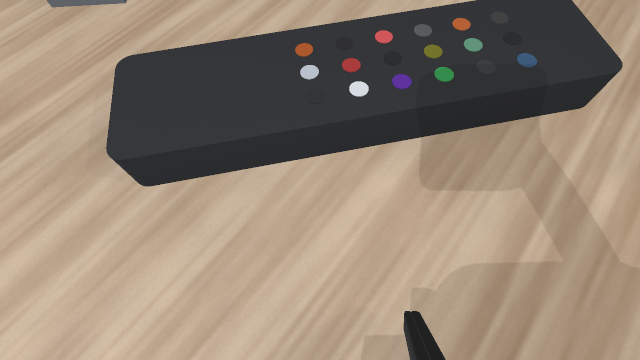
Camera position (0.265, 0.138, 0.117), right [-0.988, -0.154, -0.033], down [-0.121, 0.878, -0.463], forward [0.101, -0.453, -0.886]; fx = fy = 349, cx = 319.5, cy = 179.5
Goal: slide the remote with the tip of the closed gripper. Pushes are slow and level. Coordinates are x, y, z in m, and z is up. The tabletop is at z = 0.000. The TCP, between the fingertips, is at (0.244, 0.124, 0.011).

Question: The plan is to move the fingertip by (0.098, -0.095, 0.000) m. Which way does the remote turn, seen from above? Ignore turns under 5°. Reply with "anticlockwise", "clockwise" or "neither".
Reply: clockwise
